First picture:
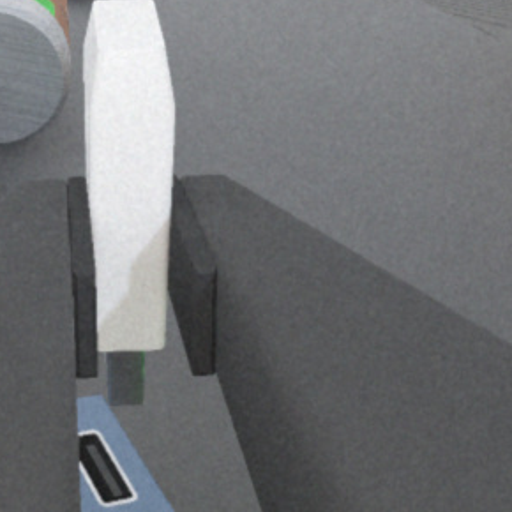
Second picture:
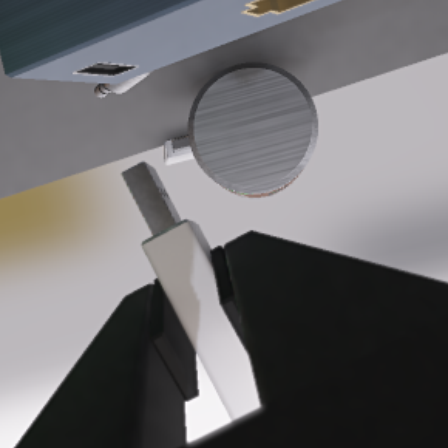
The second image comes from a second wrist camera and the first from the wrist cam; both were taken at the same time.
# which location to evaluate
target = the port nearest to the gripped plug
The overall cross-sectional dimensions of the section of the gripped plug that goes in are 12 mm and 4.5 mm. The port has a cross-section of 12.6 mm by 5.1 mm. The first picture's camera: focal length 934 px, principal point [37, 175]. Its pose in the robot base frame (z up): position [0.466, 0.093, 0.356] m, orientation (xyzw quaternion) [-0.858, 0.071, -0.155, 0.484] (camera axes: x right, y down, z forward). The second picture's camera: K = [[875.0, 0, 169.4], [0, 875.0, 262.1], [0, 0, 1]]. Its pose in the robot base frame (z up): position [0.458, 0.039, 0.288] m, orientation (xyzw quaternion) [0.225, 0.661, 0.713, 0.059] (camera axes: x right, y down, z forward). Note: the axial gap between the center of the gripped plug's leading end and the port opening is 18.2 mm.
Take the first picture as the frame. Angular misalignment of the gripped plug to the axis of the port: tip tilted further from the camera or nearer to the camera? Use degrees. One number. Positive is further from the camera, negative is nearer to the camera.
6
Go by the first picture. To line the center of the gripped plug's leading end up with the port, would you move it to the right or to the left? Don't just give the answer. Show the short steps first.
Tip at [122, 374], port at [99, 466]
Gap along the axis ≈ 18.2 mm
Pushed straight in, it lands at [92, 468]
Its miss has a component of 6.5 px to the left
Scale that way ≈ 7.0 px/mm
Offset = 6.5 / 7.0 = 0.9 mm
=> right
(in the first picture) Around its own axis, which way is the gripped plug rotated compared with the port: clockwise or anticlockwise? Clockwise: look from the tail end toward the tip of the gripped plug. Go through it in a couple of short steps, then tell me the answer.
Across its tip, its midline runs from [106, 374] to [139, 373]
Matched to the port, that would run from [107, 379] to [137, 369]
So it's rolled about 23° clockwise
=> clockwise
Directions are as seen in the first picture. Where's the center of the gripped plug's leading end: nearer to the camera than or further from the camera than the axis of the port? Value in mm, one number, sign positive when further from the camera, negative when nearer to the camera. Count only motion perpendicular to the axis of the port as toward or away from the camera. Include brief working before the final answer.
The first picture: tip at [122, 374], port at [99, 466]
The second picture: tip at [137, 170], port at [106, 69]
Let g be the gap along the axis, d the offset away from the first picture's camera, and s the offset to the right in the first picture
s ≈ -0.9 mm
In the first picture it looks 12.4 mm out along the axis: 0.71 g + 0.7 d = 12.4
In the second picture it looks 17.7 mm out along the axis: 0.98 g + 0.2 d - 0.03 s = 17.7
Solving: g = 18.2 mm, d = -0.7 mm
=> -0.7
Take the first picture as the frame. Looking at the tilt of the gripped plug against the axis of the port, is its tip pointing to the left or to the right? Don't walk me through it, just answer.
right
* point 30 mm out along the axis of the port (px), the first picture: [153, 304]
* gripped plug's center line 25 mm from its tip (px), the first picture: [124, 221]
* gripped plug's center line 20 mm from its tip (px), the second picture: [191, 272]
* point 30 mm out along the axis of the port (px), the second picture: [148, 238]
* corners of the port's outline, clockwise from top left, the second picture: [73, 72], [97, 62], [137, 66], [114, 75]
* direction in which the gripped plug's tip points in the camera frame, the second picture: [-0.46, -0.89, 0.05]
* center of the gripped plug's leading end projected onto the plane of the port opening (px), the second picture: [112, 67]
